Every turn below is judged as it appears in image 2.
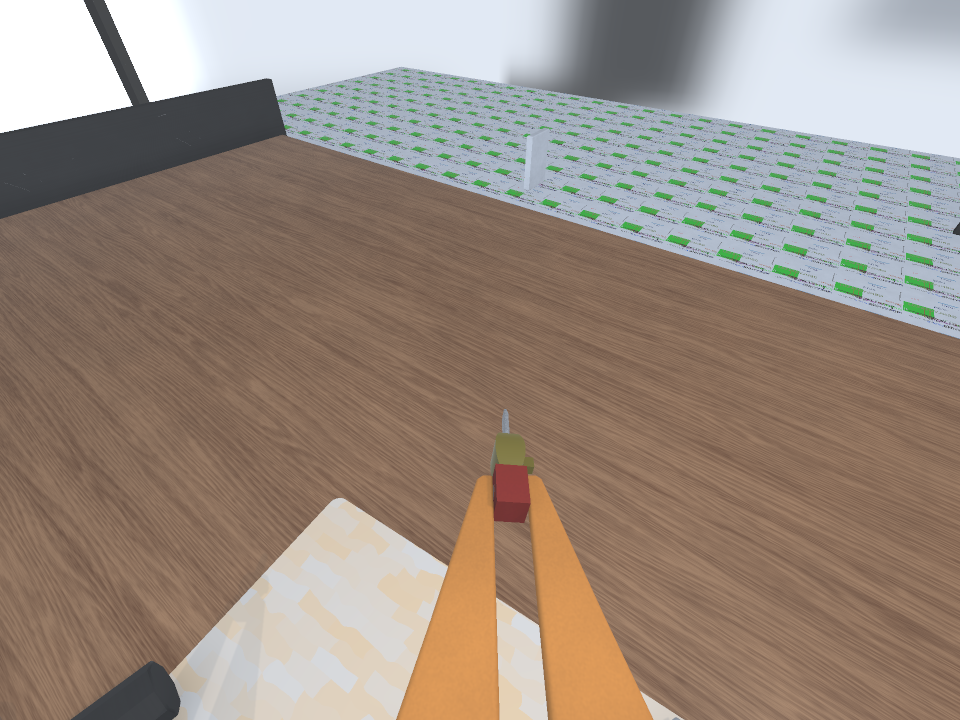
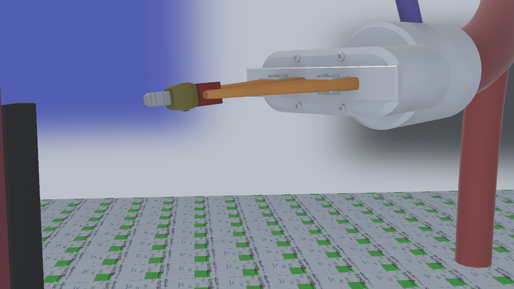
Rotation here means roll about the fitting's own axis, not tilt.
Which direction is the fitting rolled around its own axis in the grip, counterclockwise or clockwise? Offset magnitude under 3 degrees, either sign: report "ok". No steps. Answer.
Counterclockwise
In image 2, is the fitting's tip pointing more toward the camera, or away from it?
Toward
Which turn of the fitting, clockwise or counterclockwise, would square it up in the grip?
Clockwise
